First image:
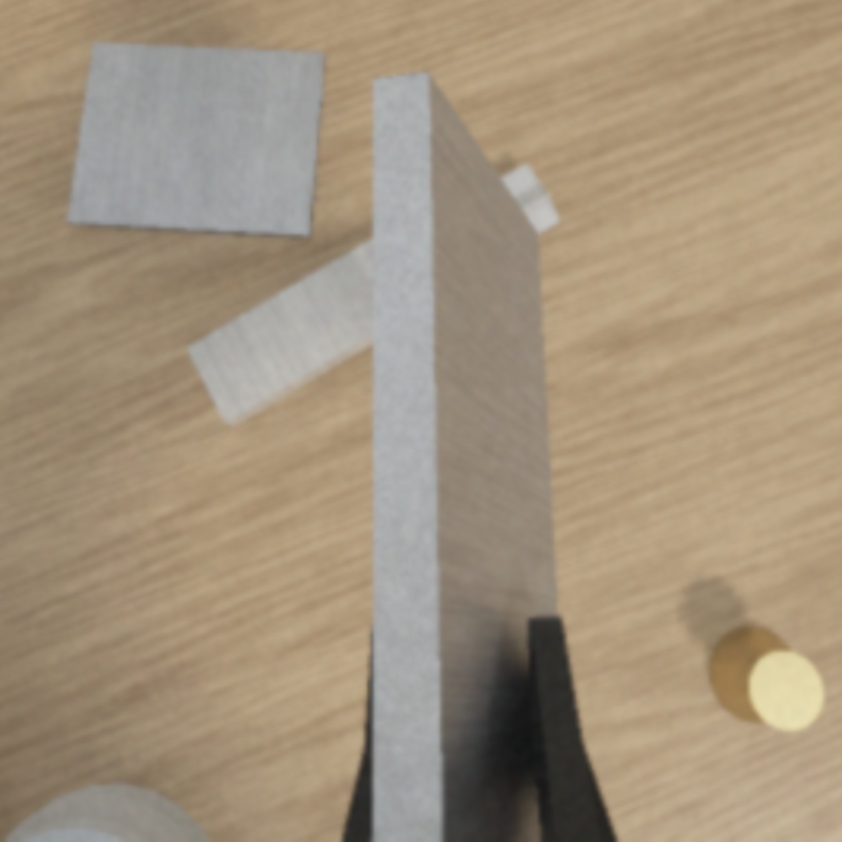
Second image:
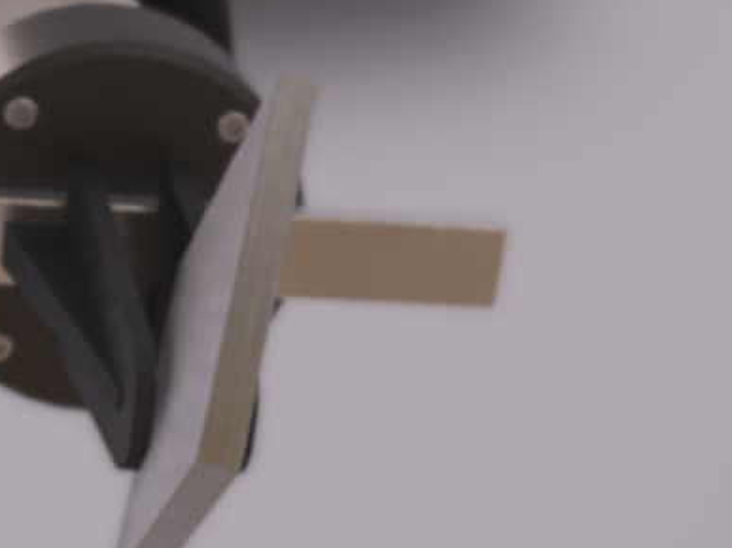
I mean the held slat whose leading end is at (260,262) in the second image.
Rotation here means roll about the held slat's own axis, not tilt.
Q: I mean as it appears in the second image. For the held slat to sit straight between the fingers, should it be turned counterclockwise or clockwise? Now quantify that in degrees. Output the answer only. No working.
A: Counterclockwise, 14°
